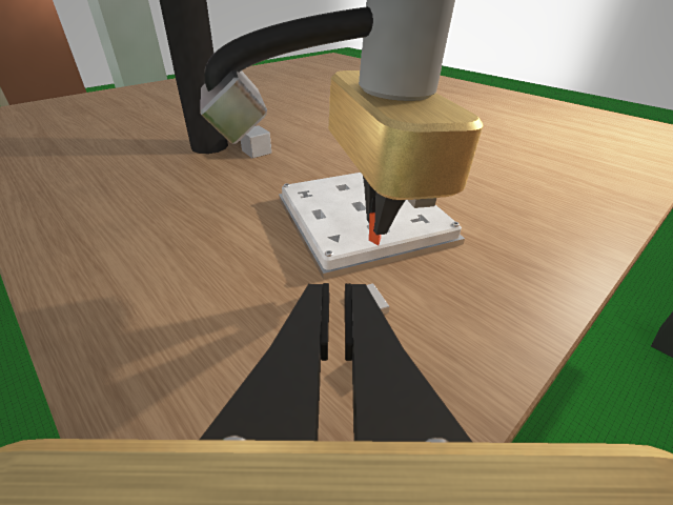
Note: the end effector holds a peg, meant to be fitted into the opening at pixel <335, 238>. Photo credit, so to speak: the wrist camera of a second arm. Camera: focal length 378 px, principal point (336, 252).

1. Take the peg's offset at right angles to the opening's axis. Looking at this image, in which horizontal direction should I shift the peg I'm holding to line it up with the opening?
To the left.
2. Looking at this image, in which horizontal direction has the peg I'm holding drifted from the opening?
To the right.
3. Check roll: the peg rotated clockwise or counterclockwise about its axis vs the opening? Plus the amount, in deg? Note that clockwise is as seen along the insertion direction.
Unclear from this view: somewhere between 38° clockwise and 2° clockwise. A closer look or another angle would help.
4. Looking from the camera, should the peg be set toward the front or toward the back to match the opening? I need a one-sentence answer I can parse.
It should be set toward the back.
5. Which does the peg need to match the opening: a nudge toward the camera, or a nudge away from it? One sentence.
It needs a nudge away from the camera.
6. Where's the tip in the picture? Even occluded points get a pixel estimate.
(376, 241)
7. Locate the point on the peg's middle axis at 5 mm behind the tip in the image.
(376, 236)
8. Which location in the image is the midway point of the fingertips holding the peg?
(376, 227)
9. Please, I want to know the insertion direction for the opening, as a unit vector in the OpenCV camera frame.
[-0.01, 0.79, 0.61]
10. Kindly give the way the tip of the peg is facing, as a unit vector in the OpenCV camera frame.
[0.01, 0.79, 0.61]
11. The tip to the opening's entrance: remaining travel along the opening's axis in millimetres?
15.1 mm
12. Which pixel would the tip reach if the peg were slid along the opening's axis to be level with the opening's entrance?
(374, 256)
